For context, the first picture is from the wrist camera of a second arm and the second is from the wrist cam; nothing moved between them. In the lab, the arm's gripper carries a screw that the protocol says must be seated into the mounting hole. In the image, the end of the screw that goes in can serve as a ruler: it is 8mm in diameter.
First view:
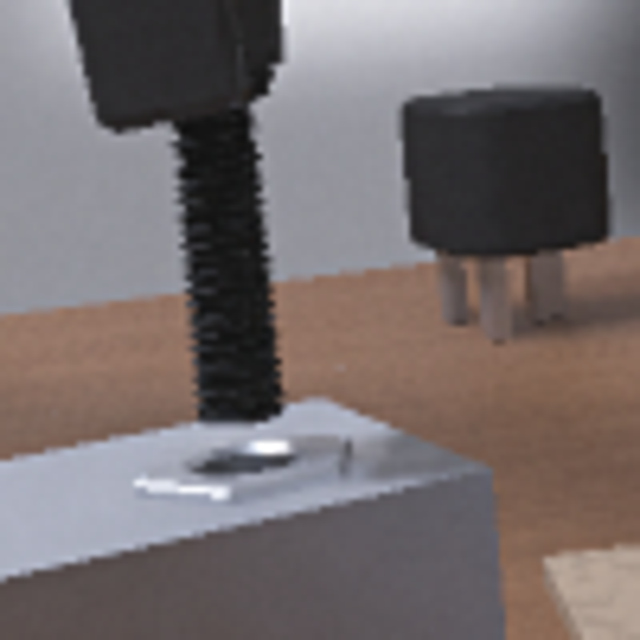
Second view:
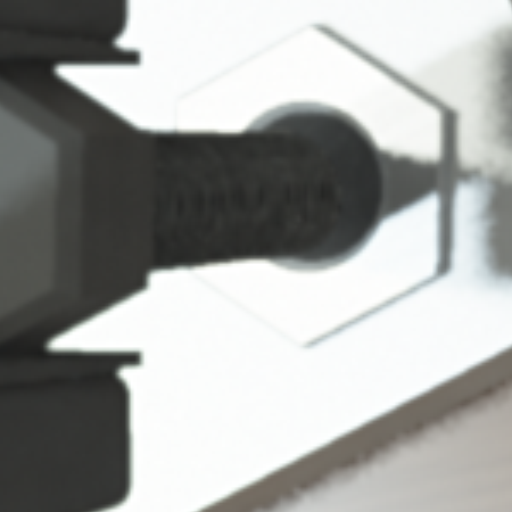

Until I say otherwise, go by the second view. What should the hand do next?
It's lined up and straight, so slide it straight in.
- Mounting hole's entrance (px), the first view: (245, 458)
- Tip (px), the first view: (241, 416)
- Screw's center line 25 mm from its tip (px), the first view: (214, 130)
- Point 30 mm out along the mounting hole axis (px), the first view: (213, 116)
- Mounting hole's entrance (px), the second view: (305, 186)
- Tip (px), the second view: (281, 194)
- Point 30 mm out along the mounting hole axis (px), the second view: (70, 196)
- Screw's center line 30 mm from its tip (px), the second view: (32, 206)
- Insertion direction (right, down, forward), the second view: [0.15, -0.05, 0.99]
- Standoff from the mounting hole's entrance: 4 mm
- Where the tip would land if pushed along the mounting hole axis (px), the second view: (305, 193)
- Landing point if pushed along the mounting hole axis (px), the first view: (245, 459)
